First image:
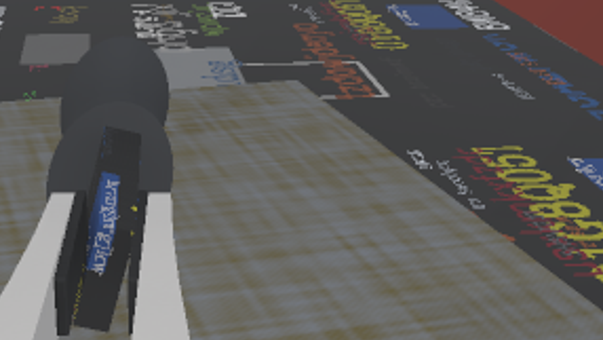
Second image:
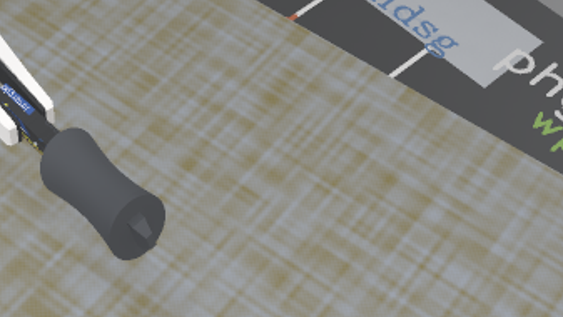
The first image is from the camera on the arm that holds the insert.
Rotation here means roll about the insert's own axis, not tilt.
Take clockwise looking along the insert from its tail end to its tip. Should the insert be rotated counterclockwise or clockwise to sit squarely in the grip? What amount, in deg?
15 degrees counterclockwise
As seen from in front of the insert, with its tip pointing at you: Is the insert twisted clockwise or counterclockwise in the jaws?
counterclockwise
